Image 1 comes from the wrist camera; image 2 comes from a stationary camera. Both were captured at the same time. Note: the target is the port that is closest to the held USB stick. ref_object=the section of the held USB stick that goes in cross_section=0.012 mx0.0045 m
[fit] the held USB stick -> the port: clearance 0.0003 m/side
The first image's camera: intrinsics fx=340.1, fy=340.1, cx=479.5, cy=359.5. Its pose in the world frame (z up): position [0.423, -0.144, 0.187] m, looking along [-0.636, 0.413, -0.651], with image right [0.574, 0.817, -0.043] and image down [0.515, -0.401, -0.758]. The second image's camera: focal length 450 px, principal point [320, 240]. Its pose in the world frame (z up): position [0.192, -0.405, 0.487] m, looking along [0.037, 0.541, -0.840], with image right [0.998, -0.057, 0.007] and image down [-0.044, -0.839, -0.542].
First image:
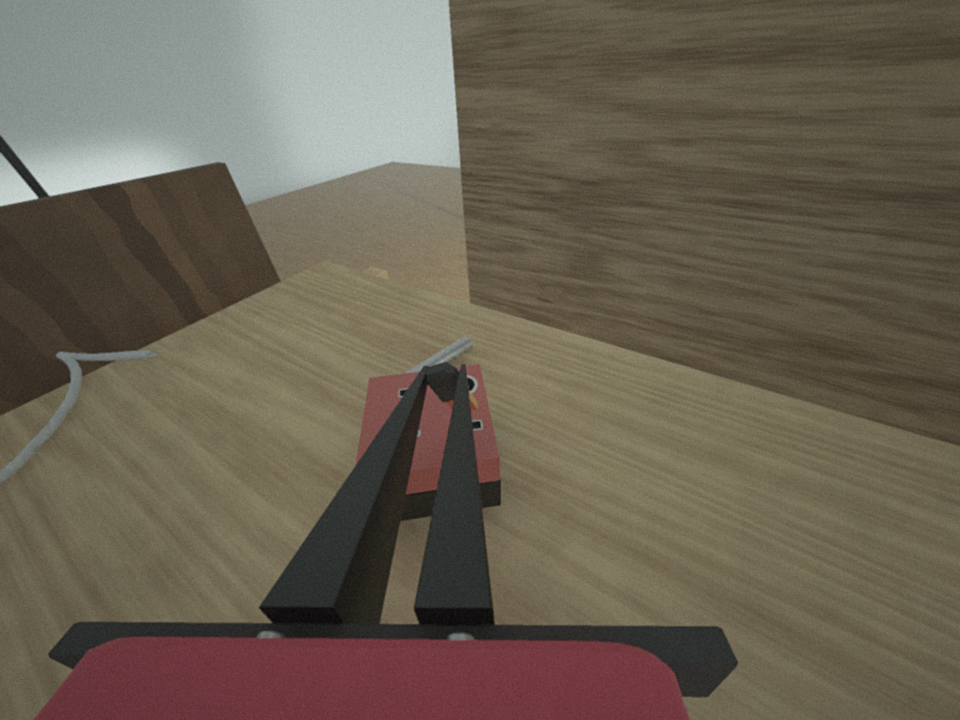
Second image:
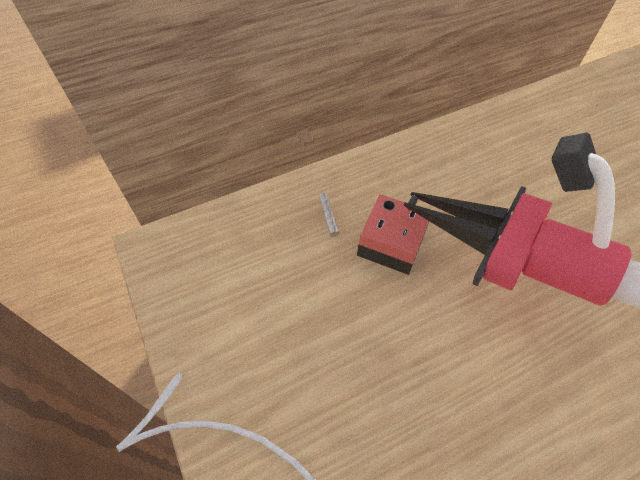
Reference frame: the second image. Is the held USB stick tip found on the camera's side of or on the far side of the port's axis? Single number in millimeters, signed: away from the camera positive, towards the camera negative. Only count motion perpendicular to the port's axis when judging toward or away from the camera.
0.3
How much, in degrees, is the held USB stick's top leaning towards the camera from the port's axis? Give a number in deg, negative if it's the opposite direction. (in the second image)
22.3
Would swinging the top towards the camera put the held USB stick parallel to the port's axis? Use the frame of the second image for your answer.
no
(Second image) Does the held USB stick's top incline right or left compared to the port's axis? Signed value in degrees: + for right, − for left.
-3.2
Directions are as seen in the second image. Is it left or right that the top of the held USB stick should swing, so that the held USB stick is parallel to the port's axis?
right
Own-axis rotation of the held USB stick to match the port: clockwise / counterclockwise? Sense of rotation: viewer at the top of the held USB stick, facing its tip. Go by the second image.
counterclockwise
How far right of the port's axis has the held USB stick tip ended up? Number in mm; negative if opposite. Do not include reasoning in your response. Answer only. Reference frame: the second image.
-2.9
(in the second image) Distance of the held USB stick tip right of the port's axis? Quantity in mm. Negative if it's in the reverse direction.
-2.9
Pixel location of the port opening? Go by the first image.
[468, 426]
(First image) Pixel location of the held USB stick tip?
[467, 408]
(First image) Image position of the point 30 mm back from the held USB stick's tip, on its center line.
[437, 369]
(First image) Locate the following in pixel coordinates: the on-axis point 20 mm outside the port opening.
[466, 399]
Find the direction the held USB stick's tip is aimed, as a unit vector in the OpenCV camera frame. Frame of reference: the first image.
[0.42, 0.67, 0.61]
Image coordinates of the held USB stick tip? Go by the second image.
[411, 207]
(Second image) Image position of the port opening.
[412, 213]
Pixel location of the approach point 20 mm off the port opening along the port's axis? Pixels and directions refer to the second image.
[415, 203]
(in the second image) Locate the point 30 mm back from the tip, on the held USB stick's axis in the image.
[412, 200]
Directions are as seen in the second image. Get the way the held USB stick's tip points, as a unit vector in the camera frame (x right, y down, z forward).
[0.17, 0.22, 0.96]
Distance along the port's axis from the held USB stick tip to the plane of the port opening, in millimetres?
10.0 mm
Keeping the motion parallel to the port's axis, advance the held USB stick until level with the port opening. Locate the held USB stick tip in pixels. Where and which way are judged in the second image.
[410, 212]
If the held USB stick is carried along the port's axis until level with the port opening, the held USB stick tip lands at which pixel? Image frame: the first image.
[468, 421]
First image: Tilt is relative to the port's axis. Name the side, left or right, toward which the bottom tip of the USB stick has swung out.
right
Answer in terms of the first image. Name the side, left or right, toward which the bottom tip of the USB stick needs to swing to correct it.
left
